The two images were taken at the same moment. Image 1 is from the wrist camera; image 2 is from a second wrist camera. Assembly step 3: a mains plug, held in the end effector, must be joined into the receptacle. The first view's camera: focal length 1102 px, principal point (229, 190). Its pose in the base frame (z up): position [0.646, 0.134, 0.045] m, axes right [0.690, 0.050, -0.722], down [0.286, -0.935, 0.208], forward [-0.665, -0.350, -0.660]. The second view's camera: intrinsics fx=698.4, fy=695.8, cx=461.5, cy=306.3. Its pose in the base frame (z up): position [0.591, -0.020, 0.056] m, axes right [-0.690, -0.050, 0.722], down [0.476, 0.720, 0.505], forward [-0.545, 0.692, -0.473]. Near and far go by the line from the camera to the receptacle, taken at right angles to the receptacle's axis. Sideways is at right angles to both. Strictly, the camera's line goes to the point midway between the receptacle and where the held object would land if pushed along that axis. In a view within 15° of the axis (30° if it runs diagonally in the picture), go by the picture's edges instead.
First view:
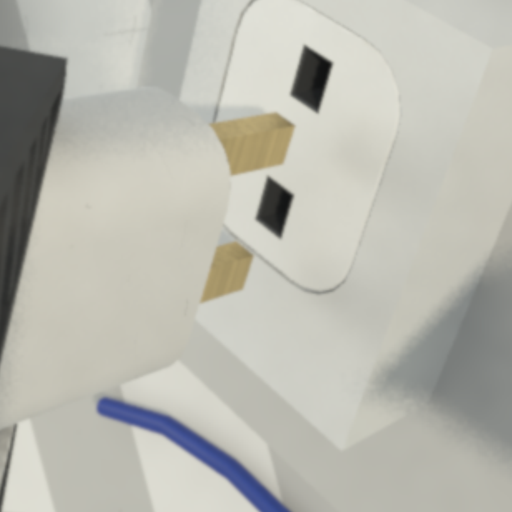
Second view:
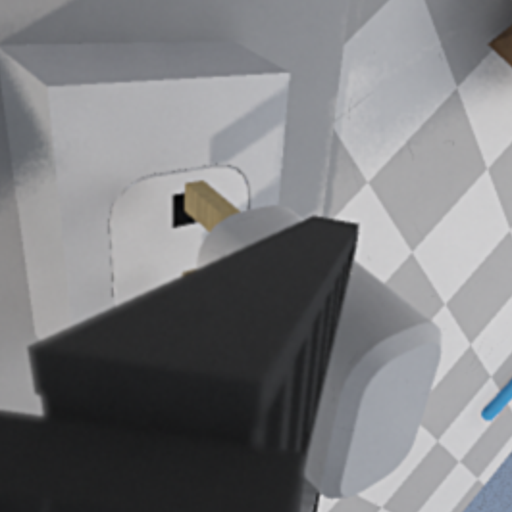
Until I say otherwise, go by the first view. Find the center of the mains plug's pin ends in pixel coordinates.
(261, 203)
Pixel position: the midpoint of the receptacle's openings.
(292, 145)
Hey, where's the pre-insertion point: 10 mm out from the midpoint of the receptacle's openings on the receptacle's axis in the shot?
(243, 158)
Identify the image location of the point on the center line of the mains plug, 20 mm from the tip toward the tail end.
(158, 229)
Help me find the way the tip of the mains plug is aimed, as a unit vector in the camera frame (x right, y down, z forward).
[0.71, -0.17, 0.68]
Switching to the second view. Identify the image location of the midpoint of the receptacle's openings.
(184, 252)
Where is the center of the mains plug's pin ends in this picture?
(190, 238)
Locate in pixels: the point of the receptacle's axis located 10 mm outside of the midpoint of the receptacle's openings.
(208, 273)
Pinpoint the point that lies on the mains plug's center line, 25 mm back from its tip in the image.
(258, 300)
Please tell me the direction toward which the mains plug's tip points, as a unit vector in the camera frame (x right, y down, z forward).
[-0.71, -0.54, 0.45]
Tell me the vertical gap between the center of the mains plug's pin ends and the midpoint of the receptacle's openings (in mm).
6
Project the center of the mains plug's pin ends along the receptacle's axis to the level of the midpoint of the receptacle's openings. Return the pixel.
(175, 226)
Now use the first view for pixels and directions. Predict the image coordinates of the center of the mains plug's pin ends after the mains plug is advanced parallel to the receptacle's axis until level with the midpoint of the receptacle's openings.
(289, 194)
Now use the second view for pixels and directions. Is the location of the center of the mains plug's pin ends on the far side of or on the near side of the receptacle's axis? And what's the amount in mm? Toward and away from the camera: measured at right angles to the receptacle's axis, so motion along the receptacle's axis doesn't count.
7 mm to the near side
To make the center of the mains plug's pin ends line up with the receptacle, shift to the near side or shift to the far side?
Far side
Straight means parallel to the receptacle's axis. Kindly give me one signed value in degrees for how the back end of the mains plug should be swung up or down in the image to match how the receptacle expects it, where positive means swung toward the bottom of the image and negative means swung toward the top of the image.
-2°
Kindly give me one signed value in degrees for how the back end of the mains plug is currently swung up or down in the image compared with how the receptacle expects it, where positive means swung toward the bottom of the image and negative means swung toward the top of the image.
+2°
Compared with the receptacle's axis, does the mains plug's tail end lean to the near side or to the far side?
Far side
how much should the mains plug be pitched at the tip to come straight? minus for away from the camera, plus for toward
-2°
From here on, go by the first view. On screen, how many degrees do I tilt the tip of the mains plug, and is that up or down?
2°, up
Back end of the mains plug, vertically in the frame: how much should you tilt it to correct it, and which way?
2°, down
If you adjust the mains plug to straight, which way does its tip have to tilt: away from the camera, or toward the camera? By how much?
Toward the camera, 2 degrees
